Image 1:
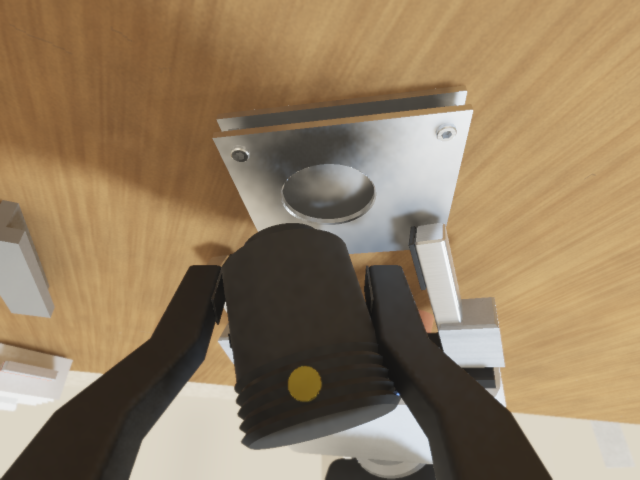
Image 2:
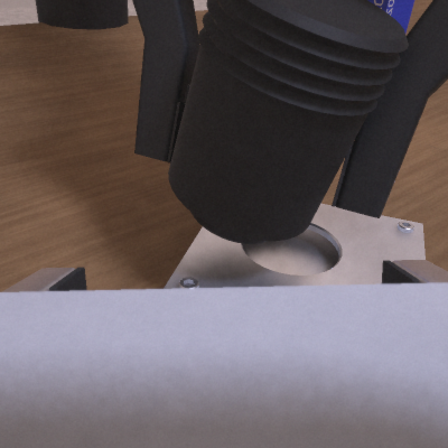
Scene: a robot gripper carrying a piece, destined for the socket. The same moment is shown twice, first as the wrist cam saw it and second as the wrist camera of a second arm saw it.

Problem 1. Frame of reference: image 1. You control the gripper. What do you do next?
Tilt the piece's rear end 14° to the left, pivoting on its tip. Shift the piece 13.6 mm to the right and 10.8 mm nearer to the camera. Then push it straight in.
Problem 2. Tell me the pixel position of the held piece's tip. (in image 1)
(282, 247)
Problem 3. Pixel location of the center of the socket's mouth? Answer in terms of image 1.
(328, 197)
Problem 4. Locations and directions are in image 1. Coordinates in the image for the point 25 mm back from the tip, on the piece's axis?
(299, 322)
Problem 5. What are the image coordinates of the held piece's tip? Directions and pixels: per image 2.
(234, 212)
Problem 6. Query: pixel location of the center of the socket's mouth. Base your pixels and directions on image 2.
(291, 244)
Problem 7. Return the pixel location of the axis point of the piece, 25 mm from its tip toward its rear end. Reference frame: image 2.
(267, 125)
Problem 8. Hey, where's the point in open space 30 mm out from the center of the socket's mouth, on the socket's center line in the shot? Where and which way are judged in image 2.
(309, 141)
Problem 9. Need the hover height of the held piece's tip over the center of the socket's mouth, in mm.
11.2
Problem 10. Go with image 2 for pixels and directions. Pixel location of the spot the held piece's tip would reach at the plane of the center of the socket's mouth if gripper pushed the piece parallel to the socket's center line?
(230, 247)
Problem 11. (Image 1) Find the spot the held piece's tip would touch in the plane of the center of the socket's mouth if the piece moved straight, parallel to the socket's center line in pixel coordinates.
(284, 217)
